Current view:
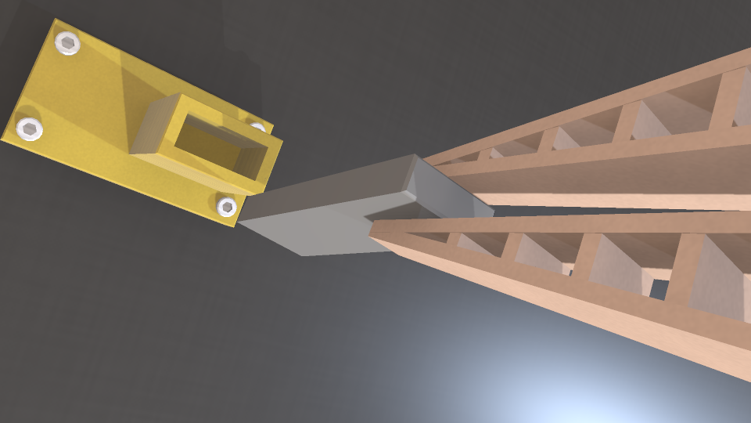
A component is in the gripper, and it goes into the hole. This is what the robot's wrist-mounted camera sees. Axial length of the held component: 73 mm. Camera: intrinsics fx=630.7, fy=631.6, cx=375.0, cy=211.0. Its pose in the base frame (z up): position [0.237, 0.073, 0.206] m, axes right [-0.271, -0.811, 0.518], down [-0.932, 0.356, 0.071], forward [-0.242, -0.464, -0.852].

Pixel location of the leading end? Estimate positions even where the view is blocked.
[274, 227]
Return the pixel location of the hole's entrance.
[223, 146]
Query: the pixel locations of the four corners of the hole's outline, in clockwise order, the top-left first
[188, 110], [268, 147], [255, 181], [173, 146]
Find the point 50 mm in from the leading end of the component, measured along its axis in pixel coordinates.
[379, 211]
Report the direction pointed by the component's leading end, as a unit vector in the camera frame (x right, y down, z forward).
[-0.57, 0.09, 0.81]
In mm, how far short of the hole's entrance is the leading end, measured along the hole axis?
6.9 mm
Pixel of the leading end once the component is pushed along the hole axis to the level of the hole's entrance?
[265, 224]
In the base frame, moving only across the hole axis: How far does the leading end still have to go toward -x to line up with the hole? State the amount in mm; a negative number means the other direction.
-24.7
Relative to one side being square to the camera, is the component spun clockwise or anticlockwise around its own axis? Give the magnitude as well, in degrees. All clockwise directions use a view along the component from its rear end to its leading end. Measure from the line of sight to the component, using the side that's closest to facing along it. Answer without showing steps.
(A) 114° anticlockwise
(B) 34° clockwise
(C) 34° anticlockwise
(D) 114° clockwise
B
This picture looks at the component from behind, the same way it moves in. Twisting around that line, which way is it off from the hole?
Clockwise.
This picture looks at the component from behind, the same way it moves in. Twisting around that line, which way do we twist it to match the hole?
Counterclockwise.
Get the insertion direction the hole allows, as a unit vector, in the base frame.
[0.00, 0.00, -1.00]
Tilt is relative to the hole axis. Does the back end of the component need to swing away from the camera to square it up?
No
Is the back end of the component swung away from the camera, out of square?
Yes
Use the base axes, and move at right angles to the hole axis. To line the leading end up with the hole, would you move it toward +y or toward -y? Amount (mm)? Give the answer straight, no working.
+y, 4.3 mm
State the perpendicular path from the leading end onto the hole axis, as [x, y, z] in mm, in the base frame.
[24.7, 4.3, 0.0]
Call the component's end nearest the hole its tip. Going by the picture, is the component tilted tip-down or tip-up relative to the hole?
tip-down
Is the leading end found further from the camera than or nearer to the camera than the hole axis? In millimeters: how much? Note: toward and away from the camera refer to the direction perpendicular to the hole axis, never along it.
further, 14.7 mm
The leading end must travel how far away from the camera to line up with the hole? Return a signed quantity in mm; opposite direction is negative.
-14.7
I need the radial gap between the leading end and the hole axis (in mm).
25.1 mm
